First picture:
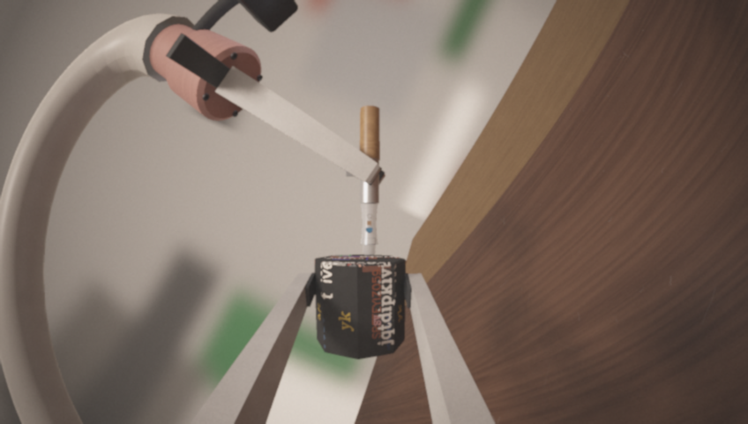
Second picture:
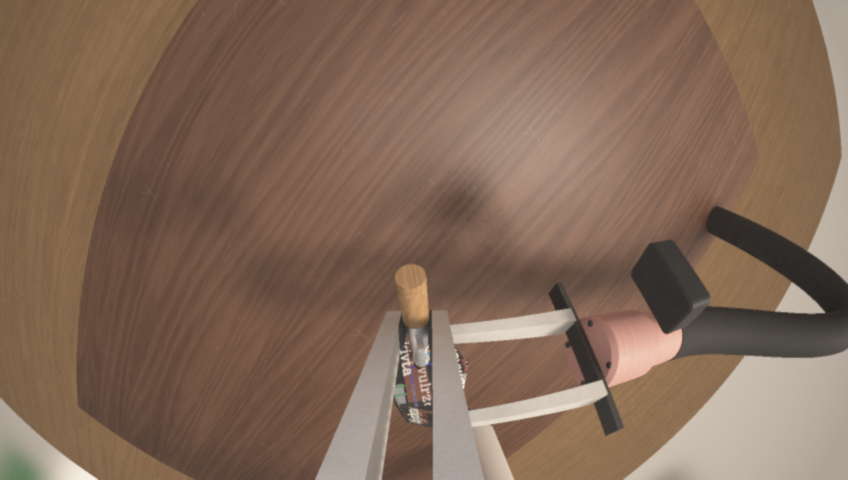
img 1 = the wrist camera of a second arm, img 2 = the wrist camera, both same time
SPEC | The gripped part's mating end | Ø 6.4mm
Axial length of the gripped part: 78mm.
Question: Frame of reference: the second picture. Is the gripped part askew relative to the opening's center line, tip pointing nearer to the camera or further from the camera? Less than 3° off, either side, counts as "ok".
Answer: ok

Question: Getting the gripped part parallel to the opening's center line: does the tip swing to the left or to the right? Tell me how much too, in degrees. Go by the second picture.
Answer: Left, 1°

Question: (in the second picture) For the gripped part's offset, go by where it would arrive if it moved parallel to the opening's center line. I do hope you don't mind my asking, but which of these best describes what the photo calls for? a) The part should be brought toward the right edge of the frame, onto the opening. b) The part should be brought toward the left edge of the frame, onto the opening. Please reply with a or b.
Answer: b

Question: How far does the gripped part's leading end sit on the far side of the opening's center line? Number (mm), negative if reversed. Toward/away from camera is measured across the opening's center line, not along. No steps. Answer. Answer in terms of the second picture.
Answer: -1

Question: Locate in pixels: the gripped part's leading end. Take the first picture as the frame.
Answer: x=369, y=255

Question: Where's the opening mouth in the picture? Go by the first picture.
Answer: x=370, y=258

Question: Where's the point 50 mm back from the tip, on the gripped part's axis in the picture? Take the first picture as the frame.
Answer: x=369, y=158

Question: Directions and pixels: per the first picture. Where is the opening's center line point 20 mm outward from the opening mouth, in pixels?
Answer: x=370, y=219

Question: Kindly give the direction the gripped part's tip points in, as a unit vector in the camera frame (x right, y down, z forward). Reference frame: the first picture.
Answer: [0.00, 1.00, -0.05]

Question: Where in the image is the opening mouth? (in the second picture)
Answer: x=419, y=362

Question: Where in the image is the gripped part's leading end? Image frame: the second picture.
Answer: x=421, y=362

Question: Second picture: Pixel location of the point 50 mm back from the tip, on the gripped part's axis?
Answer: x=415, y=317

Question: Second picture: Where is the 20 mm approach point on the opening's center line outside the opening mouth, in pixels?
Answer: x=417, y=347

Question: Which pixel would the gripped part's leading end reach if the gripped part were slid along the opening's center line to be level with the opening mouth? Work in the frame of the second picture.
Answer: x=421, y=363

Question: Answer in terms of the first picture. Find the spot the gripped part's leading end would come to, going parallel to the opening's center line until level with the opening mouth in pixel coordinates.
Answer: x=369, y=258
